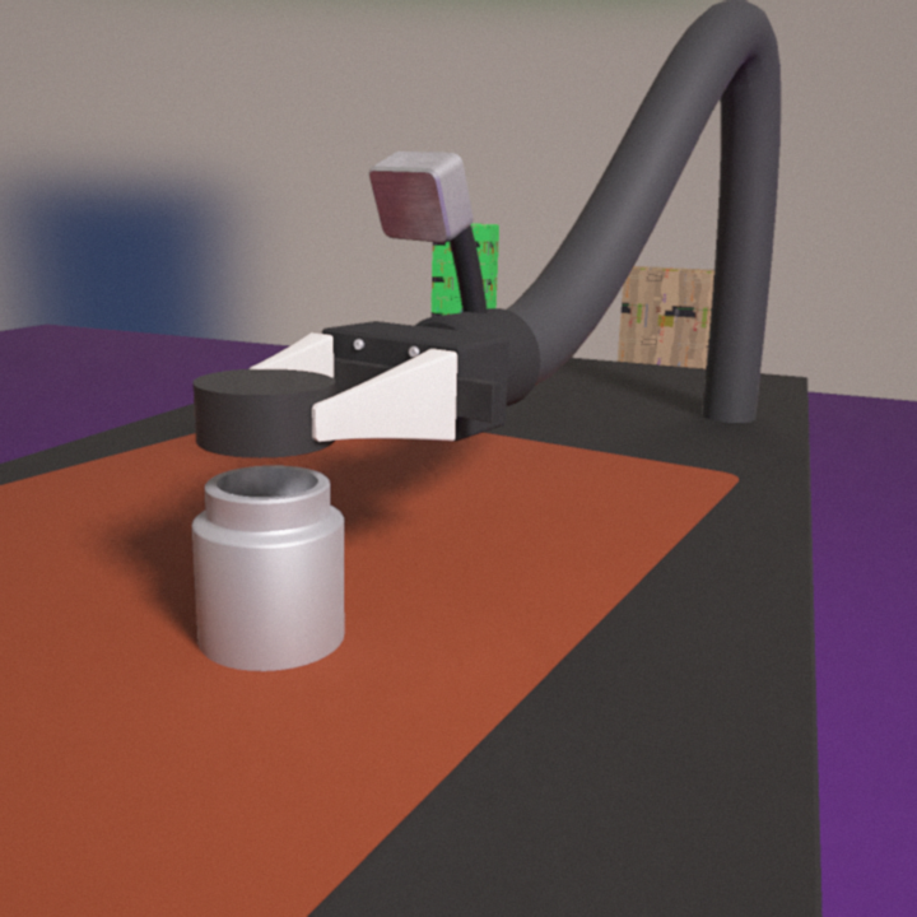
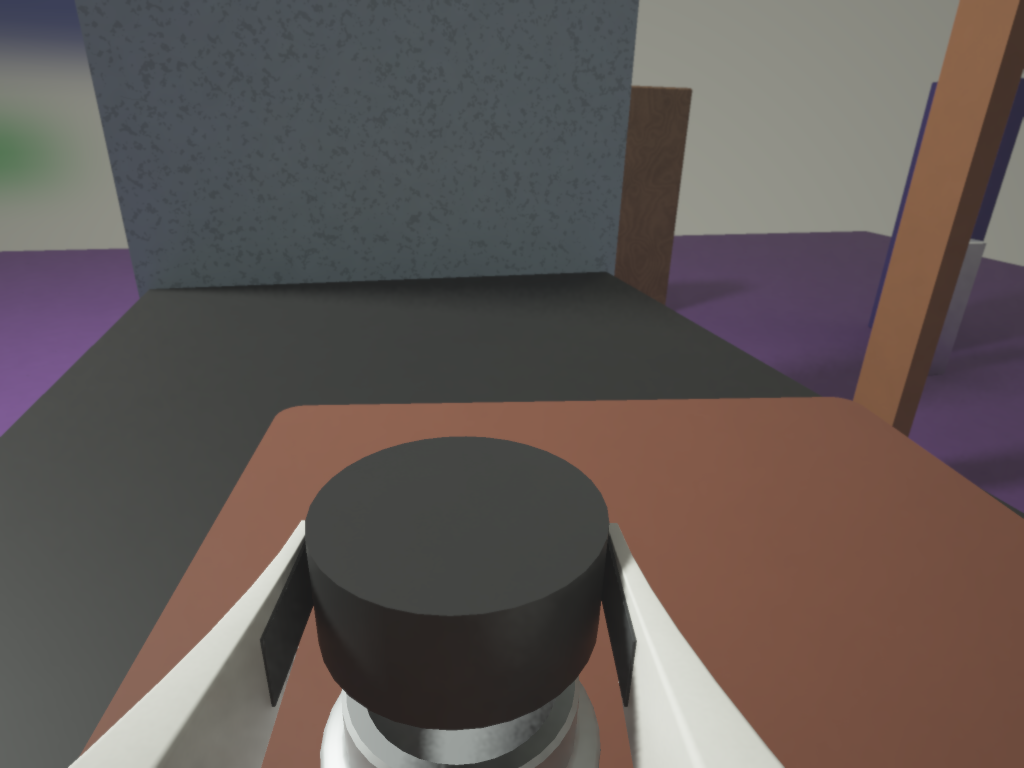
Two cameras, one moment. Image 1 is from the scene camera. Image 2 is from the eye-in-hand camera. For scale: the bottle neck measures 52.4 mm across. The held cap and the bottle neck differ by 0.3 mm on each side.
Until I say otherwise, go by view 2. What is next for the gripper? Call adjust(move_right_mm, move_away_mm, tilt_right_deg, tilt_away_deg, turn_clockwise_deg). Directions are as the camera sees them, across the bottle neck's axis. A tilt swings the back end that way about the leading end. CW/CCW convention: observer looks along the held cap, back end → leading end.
adjust(0.2, -0.1, 0, 0, 0)
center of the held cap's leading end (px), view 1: (266, 439)
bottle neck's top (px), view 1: (267, 481)
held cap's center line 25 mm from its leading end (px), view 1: (265, 381)
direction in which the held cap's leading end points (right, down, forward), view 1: [-0.03, 0.96, 0.26]
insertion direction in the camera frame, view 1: [-0.03, 0.96, 0.26]
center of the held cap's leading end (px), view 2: (460, 607)
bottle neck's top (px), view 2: (462, 672)
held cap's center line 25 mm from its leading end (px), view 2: (459, 507)
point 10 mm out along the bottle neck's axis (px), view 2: (461, 638)
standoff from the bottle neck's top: 1.9 cm
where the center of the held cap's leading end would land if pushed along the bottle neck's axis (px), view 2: (461, 672)
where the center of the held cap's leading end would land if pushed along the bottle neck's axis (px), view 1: (268, 482)
